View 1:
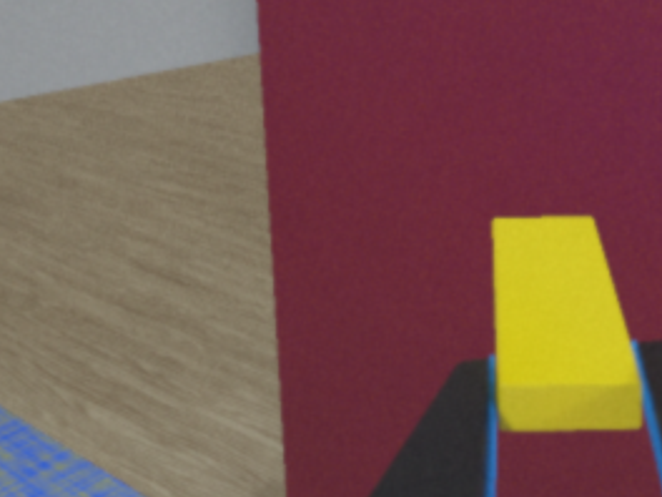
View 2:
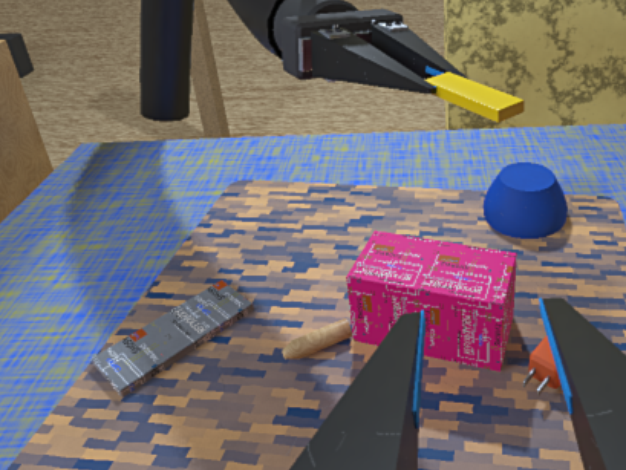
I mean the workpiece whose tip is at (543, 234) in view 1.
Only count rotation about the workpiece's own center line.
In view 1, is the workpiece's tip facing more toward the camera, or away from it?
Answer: away

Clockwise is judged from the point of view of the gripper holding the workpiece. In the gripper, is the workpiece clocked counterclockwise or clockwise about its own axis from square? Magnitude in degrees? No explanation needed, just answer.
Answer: 6 deg clockwise

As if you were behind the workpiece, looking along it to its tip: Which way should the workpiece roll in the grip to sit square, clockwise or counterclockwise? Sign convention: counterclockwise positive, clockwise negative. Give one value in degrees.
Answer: 6

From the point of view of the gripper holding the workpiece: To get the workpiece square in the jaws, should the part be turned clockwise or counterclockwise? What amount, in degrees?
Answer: 6 deg counterclockwise

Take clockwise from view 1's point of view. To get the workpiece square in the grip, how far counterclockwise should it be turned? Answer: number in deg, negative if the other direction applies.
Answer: 6
